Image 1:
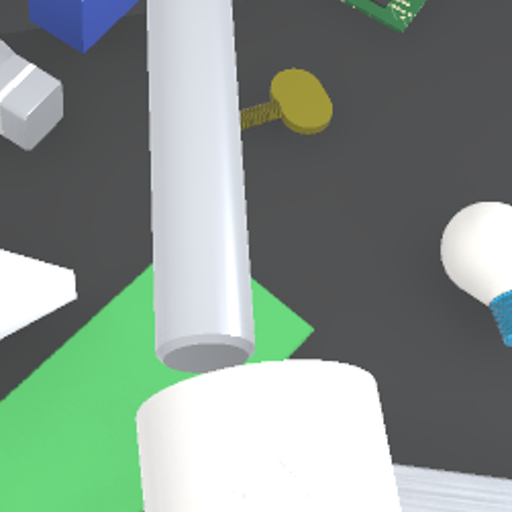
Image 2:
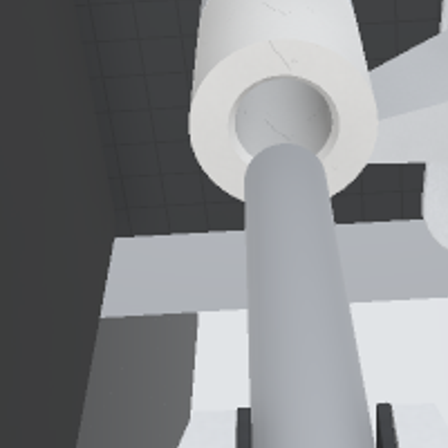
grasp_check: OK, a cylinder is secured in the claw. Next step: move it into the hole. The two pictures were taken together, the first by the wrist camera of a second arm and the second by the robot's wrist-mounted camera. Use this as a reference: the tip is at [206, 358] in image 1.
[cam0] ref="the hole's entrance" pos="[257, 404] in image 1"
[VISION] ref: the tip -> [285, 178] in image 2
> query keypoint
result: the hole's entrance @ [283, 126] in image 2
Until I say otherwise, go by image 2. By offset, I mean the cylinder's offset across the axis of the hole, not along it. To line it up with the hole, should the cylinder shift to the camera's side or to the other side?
the camera's side
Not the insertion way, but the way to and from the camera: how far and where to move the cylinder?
5 mm closer to the camera
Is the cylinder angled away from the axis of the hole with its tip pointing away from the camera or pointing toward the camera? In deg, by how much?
away, 4.0 degrees
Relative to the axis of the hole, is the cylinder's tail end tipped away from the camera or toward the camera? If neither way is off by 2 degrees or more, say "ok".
toward
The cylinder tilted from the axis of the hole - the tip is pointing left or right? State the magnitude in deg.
left, 1.1 degrees
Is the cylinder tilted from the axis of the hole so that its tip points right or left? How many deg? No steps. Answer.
left, 1.1 degrees
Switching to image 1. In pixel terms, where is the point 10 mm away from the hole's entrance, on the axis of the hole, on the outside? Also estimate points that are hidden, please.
[245, 320]
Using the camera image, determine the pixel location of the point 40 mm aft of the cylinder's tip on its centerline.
[192, 61]
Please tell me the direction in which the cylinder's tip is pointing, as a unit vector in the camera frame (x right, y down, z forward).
[0.07, 0.90, -0.43]
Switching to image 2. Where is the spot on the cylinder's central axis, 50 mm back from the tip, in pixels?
[308, 408]
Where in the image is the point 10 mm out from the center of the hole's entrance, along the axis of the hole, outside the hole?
[285, 161]
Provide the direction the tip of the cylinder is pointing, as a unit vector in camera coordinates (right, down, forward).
[-0.05, -0.29, 0.96]
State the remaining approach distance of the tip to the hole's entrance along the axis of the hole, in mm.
6 mm
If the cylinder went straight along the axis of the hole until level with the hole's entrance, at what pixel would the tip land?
[283, 157]
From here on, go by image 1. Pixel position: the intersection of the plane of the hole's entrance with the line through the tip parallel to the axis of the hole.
[212, 410]
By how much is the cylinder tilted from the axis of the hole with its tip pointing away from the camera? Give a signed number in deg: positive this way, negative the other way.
0.5
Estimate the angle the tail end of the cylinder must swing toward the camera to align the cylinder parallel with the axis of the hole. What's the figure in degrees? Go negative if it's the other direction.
-0.5
